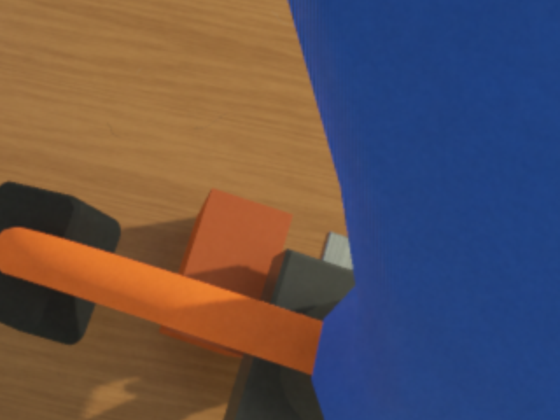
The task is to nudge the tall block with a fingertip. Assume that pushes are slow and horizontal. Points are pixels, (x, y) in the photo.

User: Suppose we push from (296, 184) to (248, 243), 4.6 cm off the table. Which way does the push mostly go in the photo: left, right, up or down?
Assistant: down

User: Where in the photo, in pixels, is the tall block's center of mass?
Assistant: (219, 278)

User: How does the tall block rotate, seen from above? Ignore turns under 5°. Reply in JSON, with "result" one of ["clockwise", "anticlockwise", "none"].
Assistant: {"result": "none"}
